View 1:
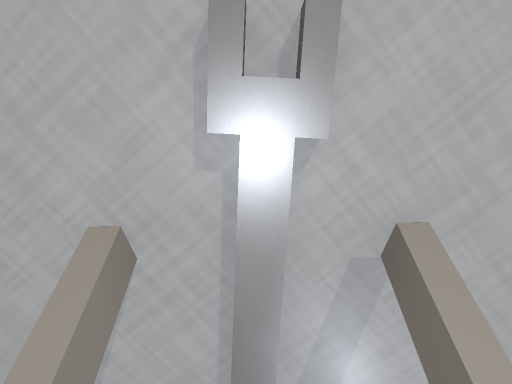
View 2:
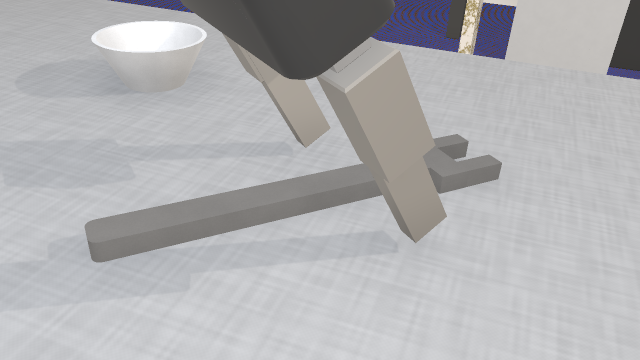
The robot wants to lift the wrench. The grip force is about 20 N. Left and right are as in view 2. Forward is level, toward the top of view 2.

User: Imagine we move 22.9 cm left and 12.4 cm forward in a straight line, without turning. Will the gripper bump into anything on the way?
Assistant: Yes.
